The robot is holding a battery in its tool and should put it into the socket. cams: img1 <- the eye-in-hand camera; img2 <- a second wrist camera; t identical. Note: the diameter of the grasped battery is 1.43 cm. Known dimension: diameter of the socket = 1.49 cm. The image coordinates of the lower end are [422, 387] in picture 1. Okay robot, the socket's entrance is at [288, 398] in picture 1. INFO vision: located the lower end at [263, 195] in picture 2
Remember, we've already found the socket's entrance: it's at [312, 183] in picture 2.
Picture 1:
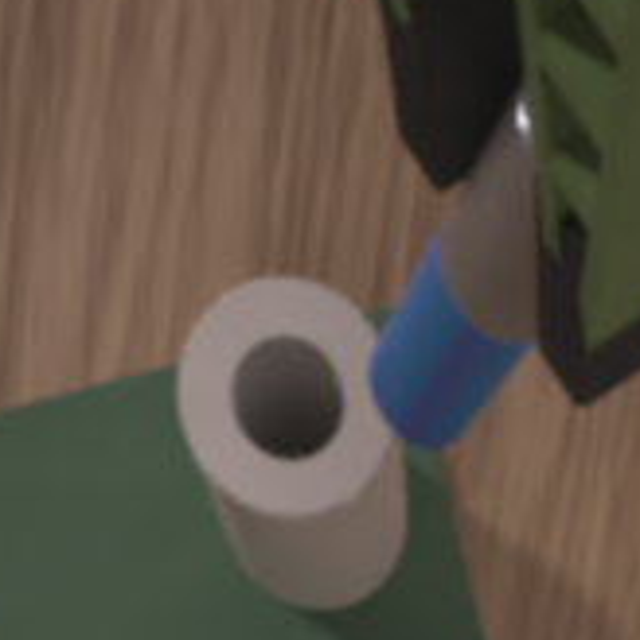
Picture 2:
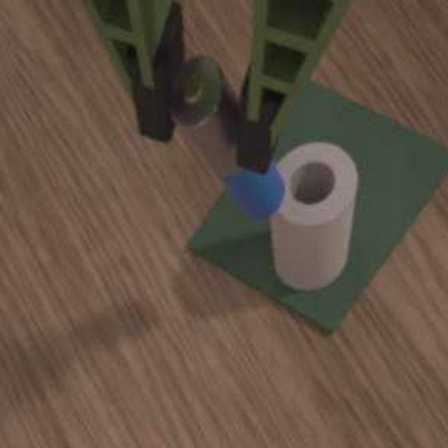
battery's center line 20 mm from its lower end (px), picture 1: [478, 302]
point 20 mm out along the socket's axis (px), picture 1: [267, 314]
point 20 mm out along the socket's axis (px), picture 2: [313, 129]
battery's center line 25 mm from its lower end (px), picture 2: [234, 151]
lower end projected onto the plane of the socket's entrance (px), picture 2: [265, 216]
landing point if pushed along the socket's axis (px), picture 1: [423, 422]
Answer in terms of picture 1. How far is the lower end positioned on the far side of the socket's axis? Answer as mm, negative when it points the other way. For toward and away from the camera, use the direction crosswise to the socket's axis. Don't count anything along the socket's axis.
-4.7
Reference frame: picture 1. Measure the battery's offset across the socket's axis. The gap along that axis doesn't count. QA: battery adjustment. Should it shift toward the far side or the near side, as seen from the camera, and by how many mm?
Far side, 4.7 mm
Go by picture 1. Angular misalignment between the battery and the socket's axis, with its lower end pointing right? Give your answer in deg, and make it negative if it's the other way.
-19
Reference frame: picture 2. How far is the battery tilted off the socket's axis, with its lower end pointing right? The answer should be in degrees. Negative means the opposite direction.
15
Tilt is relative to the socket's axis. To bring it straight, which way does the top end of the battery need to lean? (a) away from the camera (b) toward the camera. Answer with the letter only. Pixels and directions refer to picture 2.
a
